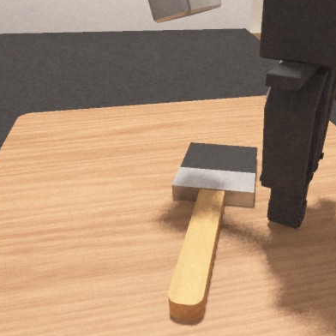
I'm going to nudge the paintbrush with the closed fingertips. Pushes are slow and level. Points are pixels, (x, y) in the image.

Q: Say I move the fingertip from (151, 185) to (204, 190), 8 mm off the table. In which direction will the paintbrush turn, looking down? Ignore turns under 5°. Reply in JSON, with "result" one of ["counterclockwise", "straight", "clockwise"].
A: {"result": "straight"}

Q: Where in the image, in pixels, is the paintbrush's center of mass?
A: (213, 191)

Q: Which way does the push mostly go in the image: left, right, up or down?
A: right
